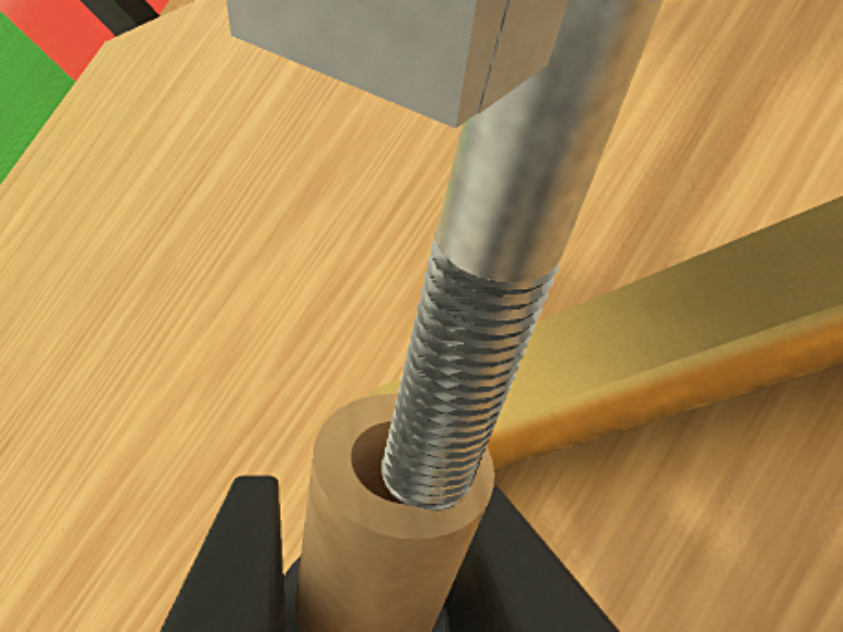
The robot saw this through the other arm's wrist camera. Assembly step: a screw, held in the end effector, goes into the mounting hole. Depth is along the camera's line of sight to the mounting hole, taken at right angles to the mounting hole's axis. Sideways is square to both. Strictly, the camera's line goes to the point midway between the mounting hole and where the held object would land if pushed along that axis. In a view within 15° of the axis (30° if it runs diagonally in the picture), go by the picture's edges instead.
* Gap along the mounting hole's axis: 2.7 mm
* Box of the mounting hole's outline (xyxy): [350, 421, 455, 504]
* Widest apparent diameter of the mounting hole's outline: 106 px
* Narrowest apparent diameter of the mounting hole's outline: 81 px
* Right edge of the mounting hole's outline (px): (454, 476)
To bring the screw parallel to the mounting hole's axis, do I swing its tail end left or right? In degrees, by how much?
0 degrees
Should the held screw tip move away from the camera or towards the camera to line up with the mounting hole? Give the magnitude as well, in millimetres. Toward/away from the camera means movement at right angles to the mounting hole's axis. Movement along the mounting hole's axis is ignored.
Away, 2.6 mm
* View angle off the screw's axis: 38 degrees
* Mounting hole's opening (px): (402, 461)
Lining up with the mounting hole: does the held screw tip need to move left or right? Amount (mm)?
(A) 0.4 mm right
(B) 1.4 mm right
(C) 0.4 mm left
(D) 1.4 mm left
D
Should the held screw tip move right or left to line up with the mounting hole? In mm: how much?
Left, 1.4 mm
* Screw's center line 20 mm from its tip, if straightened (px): (529, 143)
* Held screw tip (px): (425, 475)
